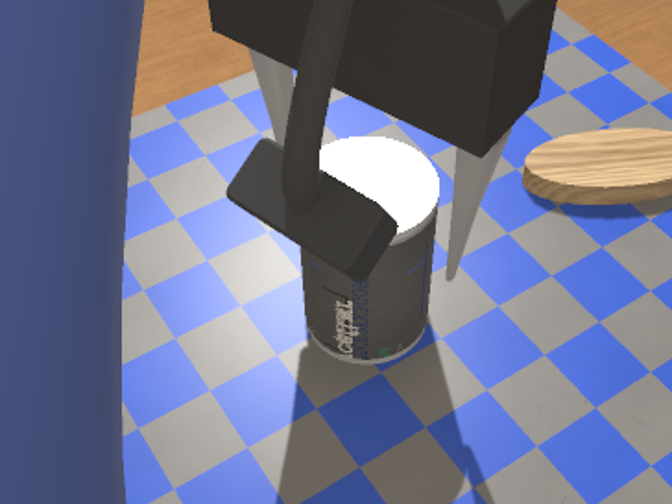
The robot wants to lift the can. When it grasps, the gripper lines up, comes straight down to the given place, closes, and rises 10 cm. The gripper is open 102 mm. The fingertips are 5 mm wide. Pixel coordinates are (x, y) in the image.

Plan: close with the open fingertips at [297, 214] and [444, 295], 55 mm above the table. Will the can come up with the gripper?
Yes.
